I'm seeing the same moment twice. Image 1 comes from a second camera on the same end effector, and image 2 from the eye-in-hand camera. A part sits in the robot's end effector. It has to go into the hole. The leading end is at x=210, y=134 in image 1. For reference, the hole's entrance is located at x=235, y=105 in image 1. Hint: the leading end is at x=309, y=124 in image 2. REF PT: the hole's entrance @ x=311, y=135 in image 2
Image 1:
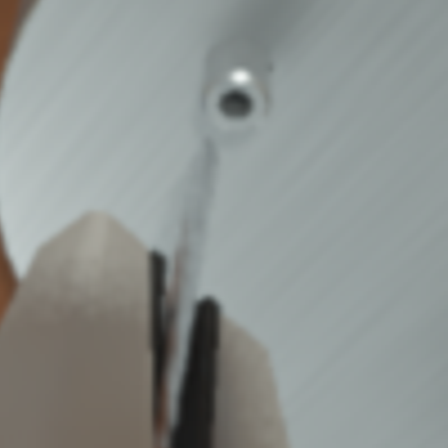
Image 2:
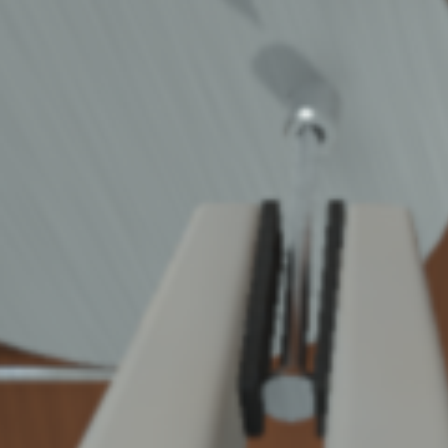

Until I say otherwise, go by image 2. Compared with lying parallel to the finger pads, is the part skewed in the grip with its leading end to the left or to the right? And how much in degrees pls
Left, 2 deg
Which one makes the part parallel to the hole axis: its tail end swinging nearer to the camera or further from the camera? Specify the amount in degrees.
Further, 3 deg
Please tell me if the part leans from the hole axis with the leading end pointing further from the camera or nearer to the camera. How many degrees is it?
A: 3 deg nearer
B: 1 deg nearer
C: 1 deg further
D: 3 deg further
D
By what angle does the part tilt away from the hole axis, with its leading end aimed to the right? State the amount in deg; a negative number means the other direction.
-1
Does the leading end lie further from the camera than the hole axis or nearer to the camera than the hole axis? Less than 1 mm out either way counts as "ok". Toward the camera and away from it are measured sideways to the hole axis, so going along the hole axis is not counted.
Nearer
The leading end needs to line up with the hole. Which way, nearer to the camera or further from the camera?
Further
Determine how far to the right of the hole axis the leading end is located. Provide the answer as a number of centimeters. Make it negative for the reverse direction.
-0.04
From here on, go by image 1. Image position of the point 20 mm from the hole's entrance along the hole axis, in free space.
x=226, y=268
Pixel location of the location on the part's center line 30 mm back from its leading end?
x=162, y=403
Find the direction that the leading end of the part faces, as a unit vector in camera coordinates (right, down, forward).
[0.06, -0.72, 0.69]
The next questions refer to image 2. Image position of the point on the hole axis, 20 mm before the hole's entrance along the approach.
x=296, y=274
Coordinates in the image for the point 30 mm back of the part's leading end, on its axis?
x=294, y=335
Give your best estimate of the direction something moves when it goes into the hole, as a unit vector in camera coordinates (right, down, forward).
[0.00, -0.71, 0.70]
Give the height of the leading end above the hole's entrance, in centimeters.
0.16 cm
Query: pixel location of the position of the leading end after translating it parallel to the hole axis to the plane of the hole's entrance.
x=310, y=114
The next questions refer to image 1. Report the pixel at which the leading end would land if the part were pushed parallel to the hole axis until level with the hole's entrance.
x=211, y=122
